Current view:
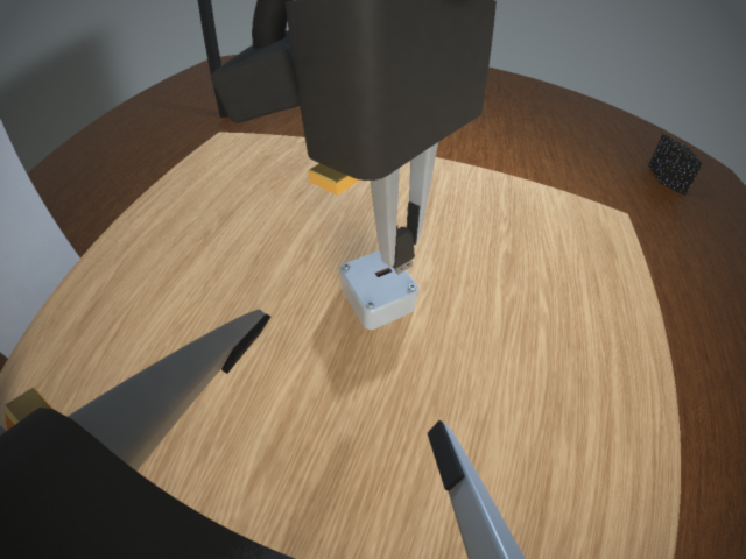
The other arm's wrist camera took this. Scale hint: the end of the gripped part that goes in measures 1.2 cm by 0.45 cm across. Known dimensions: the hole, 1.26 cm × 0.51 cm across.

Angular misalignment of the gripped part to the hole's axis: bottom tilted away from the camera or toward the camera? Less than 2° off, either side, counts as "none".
away
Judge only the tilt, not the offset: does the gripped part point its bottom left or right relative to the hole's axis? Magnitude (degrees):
right, 8°
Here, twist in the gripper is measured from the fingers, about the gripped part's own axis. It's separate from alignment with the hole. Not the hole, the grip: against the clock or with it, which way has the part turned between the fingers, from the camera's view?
with
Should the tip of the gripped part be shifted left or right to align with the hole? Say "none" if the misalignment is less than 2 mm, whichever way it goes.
left
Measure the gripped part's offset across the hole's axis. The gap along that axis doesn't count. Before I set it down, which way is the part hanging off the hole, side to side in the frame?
Right
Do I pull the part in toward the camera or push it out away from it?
Push it out away from the camera, 13.5 mm.
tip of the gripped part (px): (403,268)
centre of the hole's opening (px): (383,272)
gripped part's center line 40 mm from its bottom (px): (398,235)
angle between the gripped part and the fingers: 15°
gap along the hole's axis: 21.7 mm
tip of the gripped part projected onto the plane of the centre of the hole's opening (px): (401,288)
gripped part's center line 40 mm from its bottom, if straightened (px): (409,221)
